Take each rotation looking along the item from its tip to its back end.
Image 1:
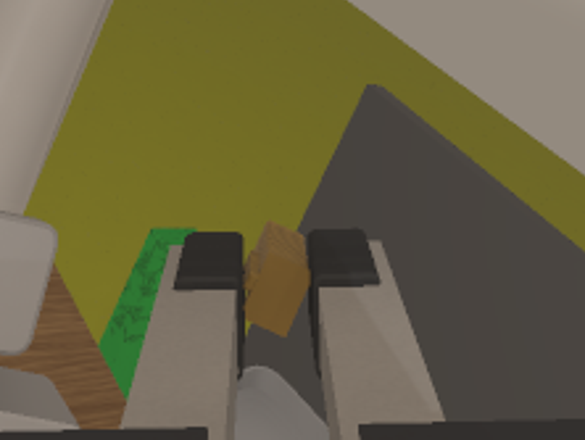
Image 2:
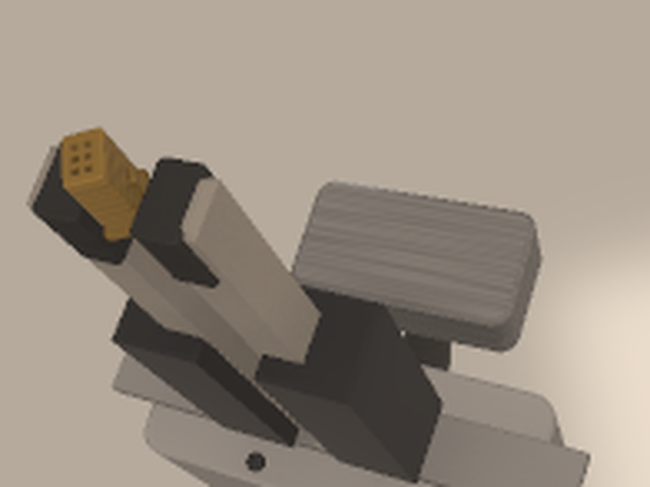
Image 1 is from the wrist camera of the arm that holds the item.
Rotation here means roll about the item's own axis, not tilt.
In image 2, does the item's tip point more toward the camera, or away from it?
Toward
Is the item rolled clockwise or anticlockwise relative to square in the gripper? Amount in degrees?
26° anticlockwise
